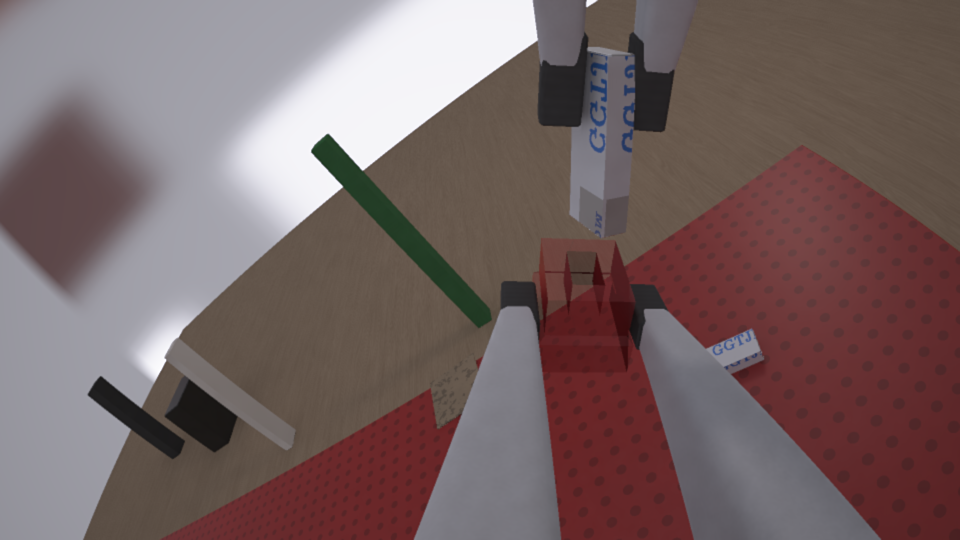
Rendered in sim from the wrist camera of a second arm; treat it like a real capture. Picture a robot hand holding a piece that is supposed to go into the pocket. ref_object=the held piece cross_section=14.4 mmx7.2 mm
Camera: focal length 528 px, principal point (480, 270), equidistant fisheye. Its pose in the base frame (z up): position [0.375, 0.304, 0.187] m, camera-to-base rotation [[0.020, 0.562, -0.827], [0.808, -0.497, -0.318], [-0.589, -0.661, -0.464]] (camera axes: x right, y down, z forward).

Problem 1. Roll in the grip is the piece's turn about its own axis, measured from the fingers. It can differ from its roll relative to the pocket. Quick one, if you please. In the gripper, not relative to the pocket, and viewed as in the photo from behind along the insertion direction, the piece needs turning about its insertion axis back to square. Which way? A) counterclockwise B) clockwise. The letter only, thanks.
B
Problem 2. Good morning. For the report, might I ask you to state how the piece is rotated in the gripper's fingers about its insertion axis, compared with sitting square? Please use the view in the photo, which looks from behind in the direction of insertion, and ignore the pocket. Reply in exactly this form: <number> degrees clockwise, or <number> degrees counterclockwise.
24 degrees counterclockwise
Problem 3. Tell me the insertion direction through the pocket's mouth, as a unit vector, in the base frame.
[0.00, -0.59, -0.81]
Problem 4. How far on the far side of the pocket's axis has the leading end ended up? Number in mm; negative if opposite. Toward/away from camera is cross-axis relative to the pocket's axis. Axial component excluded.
0.5
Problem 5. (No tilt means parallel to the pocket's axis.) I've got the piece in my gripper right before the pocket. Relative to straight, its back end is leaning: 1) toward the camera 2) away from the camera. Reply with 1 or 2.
2
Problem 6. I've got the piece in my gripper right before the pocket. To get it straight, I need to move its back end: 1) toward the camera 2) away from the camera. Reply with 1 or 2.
1
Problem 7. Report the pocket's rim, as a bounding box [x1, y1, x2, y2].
[566, 250, 605, 285]
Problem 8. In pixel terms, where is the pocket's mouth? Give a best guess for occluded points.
(585, 267)
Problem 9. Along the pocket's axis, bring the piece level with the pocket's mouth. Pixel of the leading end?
(591, 267)
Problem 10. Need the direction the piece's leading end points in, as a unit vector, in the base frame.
[0.07, -0.55, -0.83]
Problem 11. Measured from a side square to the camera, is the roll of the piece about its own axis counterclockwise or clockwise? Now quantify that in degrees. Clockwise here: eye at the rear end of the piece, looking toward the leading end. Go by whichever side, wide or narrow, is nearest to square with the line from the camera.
34° counterclockwise
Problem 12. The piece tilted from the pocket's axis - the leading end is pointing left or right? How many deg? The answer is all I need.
4° right
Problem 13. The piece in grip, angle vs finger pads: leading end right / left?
Right
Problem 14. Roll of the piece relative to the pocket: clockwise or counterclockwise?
Counterclockwise
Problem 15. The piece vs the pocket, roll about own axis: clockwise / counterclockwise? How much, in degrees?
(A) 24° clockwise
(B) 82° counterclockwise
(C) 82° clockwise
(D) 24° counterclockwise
D
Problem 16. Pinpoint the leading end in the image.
(596, 224)
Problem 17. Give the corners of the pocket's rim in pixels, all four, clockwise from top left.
(566, 250), (596, 251), (605, 285), (572, 284)
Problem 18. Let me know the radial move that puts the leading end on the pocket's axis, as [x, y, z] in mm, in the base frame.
[0.1, -1.3, 0.9]
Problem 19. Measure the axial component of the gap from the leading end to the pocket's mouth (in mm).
12.6
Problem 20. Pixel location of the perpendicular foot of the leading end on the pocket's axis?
(590, 224)
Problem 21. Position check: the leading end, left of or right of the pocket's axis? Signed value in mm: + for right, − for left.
1.5
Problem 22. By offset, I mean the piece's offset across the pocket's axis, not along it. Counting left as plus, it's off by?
-1.5 mm
